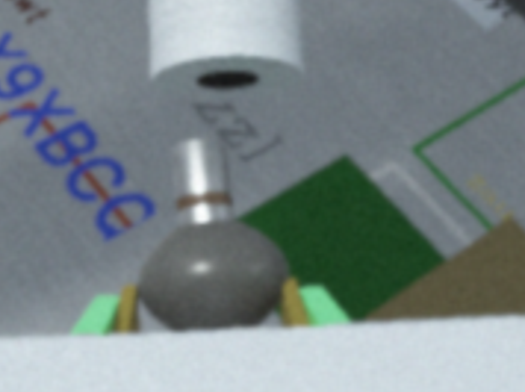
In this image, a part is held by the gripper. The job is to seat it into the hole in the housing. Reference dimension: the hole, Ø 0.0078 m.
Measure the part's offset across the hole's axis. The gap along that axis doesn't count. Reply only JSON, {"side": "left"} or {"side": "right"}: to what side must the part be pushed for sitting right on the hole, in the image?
{"side": "right"}

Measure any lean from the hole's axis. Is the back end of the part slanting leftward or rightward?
It slants rightward.

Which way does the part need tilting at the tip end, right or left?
Right
